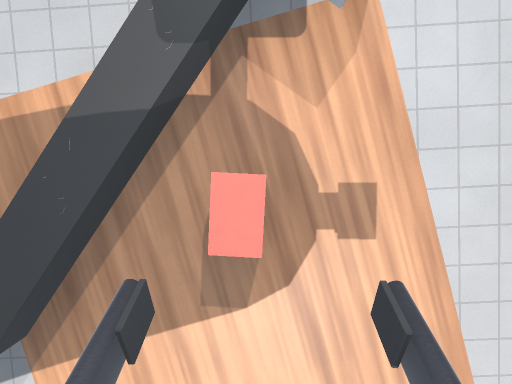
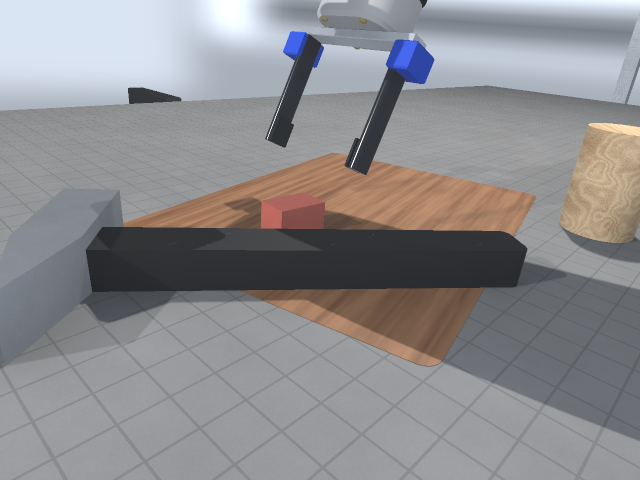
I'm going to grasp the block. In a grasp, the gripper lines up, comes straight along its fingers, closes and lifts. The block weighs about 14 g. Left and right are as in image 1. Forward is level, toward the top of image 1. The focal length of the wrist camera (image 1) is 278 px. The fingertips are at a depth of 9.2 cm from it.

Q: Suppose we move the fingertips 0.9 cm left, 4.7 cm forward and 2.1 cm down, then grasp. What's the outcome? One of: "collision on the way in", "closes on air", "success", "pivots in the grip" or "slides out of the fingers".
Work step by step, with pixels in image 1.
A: Open fingertips: (146, 157) and (332, 157)
Their height above the table: 2.3 cm
Way in: clear.
Between the pads: nothing. They close 0.1 cm short of it.
Answer: closes on air

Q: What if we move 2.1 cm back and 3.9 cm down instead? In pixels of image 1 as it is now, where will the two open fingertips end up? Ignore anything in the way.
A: (184, 301) and (339, 302)

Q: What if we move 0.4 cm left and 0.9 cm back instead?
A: (140, 321) and (361, 323)

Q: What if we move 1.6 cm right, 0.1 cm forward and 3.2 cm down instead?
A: (215, 261) and (381, 262)

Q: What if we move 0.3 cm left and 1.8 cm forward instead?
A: (141, 241) and (366, 242)

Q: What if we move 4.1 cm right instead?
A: (272, 296) and (499, 298)

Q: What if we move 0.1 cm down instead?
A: (152, 293) and (372, 295)
